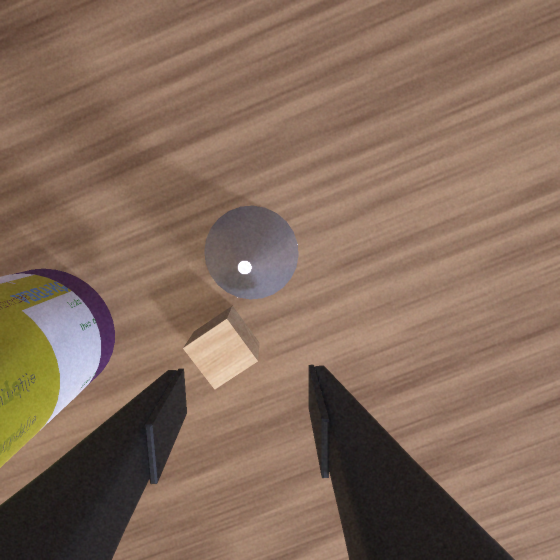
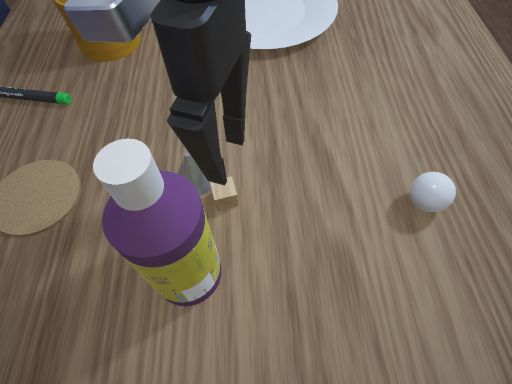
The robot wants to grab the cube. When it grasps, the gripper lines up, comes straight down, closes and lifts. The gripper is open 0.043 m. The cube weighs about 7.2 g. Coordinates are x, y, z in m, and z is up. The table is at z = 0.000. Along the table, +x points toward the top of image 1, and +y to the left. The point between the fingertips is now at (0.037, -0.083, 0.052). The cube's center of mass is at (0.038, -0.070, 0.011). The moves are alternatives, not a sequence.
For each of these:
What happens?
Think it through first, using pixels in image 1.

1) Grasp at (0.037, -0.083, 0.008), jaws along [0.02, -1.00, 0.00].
Open fingertips: (207, 346) and (299, 343)
Their height above the table: 0.008 m
Way in: a finger hits the cube at (201, 372).
Answer: A finger hits the cube on the way in.

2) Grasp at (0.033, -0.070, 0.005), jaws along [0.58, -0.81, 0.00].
Open fingertips: (189, 375) and (261, 324)
Their height above the table: 0.005 m
Way in: clear.
The fingers overlap it by 0.018 m from their tips.
Width at the pads: 0.022 m
Once gripped, the pads press on it head-on.
Weight: about 7.2 g
Center of mass: (224, 345), 0.006 m horizontally from the middle of where it's gripped
The pads can hold that.
Answer: It's held firmly, and lifts cleanly.
